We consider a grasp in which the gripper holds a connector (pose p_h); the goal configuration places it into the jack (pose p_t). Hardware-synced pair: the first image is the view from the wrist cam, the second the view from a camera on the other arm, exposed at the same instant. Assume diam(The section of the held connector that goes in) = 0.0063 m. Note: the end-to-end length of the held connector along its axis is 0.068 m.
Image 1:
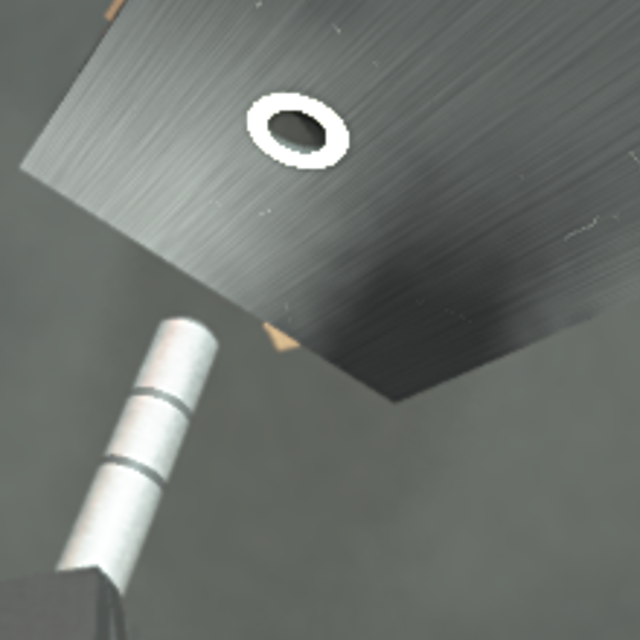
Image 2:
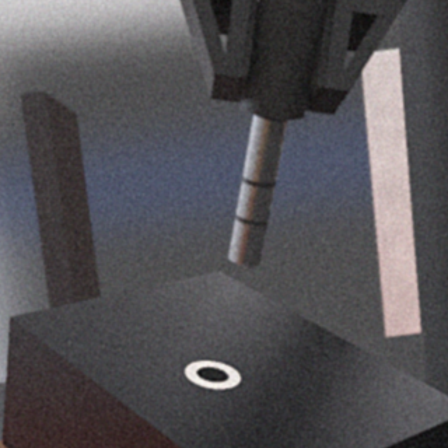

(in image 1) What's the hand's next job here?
Move the connector 2 mm right and 4 mm toward the camera. Then slide it straight in.
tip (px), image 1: (190, 330)
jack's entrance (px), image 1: (297, 131)
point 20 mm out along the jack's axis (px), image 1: (238, 267)
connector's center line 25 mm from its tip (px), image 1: (99, 556)
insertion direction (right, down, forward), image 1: [0.42, -0.73, 0.54]
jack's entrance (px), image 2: (212, 374)
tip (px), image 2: (243, 264)
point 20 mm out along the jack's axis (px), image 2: (227, 288)
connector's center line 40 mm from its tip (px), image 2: (282, 56)
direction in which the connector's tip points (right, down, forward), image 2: [-0.14, 0.91, 0.39]
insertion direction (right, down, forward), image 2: [-0.12, 0.90, 0.42]
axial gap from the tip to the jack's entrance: 27 mm
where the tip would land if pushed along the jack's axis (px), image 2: (223, 384)
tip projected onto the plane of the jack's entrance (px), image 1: (273, 145)
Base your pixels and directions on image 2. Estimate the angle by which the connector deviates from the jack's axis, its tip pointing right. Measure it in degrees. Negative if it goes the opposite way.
-1
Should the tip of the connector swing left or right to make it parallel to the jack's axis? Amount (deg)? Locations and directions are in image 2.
right, 1 degree
